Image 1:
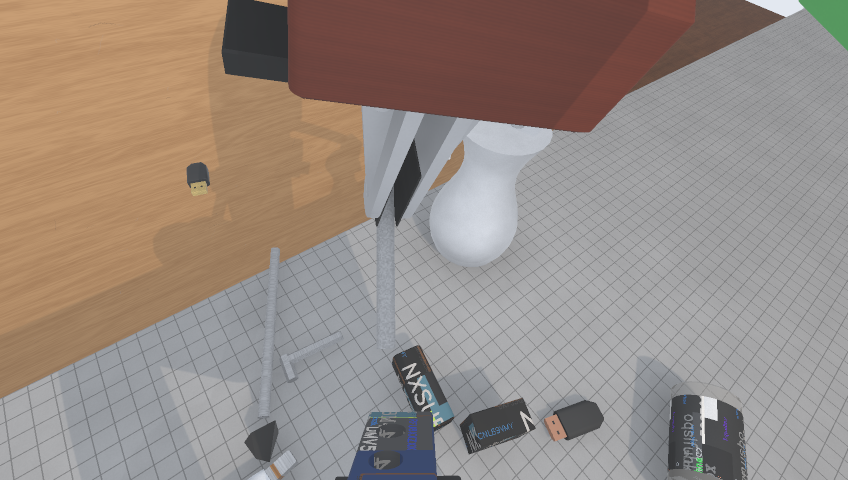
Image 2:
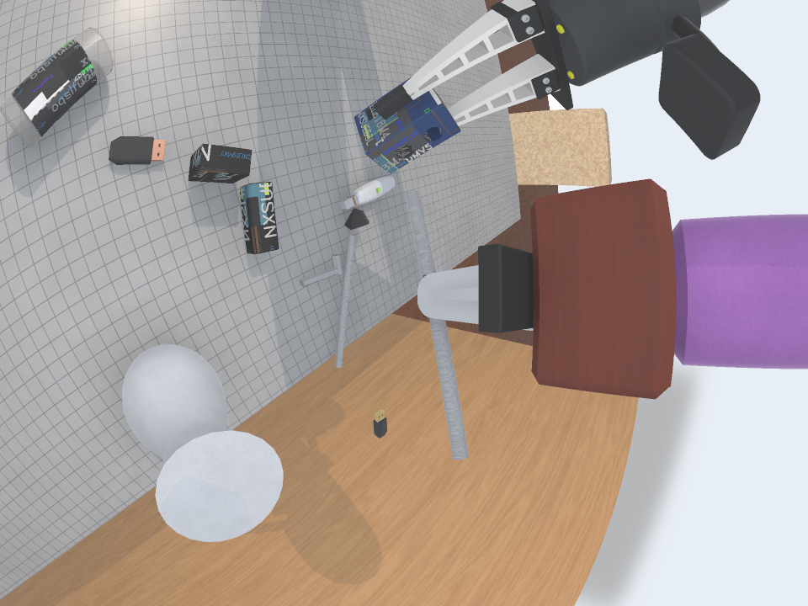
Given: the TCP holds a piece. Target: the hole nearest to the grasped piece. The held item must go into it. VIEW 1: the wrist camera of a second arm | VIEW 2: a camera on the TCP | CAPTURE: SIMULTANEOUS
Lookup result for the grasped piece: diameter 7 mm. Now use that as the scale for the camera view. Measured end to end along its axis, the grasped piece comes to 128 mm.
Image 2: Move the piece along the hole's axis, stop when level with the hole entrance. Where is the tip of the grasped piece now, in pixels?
(399, 159)
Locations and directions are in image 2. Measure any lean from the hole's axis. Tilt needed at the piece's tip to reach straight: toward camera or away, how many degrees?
Away, 4°
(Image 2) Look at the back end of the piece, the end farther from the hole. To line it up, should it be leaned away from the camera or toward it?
Toward it
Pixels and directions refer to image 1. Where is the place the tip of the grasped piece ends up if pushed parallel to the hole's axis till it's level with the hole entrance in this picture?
(385, 423)
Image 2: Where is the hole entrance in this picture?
(405, 152)
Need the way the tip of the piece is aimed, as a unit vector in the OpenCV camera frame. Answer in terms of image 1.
[0.02, 0.98, -0.19]
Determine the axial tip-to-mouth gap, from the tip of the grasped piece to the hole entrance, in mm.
27 mm
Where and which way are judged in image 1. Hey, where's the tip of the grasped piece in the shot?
(385, 348)
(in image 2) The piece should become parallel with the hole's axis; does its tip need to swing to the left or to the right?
left
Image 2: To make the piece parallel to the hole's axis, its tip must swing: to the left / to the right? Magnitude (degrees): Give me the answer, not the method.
left, 7°
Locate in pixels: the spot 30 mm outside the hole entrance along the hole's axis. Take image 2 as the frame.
(421, 191)
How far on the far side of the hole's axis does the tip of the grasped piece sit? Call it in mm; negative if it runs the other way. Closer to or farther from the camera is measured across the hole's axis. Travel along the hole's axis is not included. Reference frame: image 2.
4
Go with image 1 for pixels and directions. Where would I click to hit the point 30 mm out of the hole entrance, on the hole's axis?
(391, 342)
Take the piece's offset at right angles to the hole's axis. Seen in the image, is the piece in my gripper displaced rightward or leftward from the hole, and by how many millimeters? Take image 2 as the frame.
Leftward, 5 mm
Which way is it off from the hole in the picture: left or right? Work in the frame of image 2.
Left
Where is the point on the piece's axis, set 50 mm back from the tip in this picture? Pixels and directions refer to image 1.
(385, 215)
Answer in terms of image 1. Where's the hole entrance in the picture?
(391, 430)
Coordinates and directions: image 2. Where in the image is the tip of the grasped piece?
(412, 194)
